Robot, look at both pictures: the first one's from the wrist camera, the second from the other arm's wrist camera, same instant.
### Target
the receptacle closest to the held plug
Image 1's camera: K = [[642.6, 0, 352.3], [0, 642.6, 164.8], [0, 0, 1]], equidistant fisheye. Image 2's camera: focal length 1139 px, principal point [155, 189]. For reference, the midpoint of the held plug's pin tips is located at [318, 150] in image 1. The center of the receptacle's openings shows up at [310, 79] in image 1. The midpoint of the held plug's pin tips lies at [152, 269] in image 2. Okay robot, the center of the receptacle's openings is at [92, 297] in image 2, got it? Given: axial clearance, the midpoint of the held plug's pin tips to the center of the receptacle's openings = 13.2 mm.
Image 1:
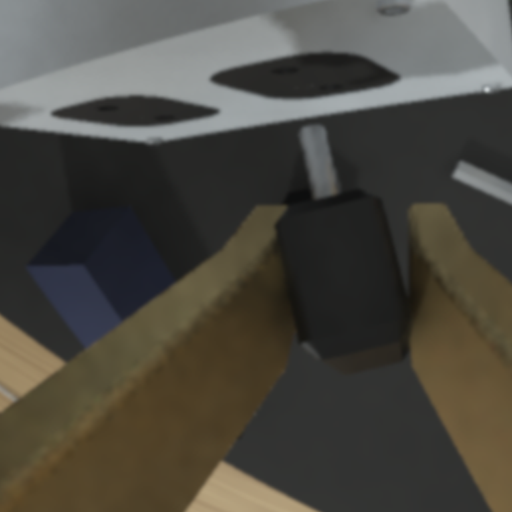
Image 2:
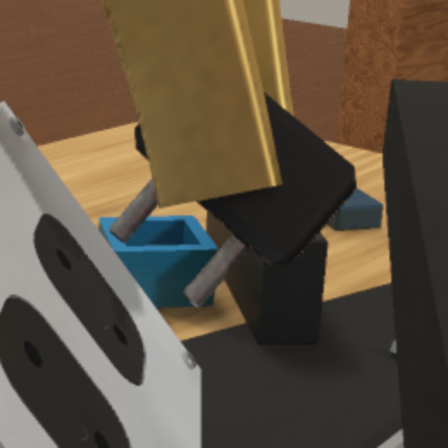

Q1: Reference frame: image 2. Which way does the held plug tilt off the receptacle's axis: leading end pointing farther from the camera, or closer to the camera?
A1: Closer
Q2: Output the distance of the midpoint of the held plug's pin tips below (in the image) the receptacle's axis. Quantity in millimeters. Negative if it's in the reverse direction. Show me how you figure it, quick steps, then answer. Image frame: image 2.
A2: Leading end at [152, 269], receptacle at [92, 297]
Gap along the axis ≈ 13.2 mm
Pushed straight in, it lands at [97, 304]
Its miss has a component of 8.0 px down in the image
Scale that way ≈ 5.14 px/mm
Offset = 8.0 / 5.14 = 1.6 mm
Answer: 1.6
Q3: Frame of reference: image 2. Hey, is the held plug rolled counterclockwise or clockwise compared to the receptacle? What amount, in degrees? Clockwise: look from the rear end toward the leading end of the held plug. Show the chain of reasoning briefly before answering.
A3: Across its leading end, its midline runs from [107, 230] to [198, 308]
Matched to the receptacle, that would run from [107, 231] to [196, 306]
So it's rolled about 21° clockwise
Answer: 21° clockwise
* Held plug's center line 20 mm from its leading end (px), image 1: [342, 253]
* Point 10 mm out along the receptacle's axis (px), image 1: [314, 133]
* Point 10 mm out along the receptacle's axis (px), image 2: [134, 271]
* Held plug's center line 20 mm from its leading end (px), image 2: [220, 190]
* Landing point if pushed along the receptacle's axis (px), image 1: [313, 81]
